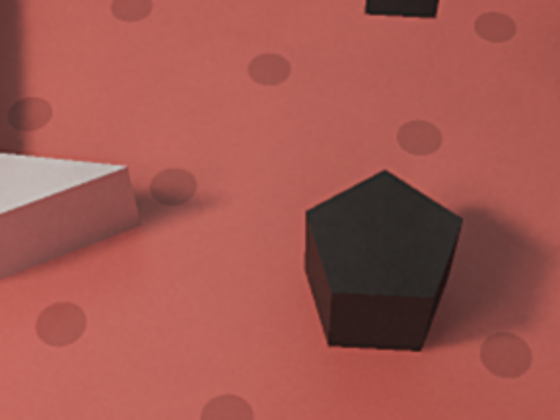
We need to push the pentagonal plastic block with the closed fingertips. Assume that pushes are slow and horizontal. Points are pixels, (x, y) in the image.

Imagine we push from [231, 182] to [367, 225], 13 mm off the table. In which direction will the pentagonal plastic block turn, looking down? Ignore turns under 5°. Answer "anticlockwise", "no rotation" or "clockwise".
clockwise
